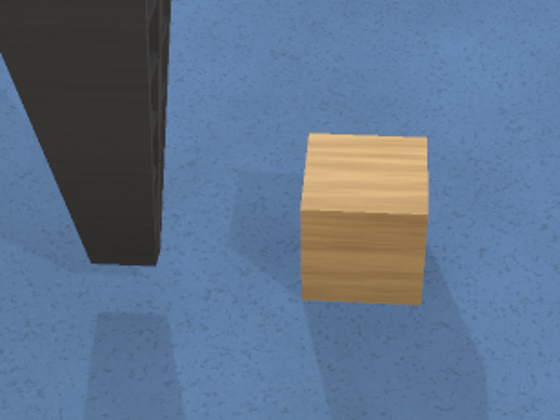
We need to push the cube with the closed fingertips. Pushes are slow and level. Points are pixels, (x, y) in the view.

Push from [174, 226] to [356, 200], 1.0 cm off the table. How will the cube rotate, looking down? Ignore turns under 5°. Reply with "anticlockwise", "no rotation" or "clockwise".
clockwise

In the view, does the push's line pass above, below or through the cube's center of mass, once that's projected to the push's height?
Above it

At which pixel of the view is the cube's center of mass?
[364, 218]

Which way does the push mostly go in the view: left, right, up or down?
right
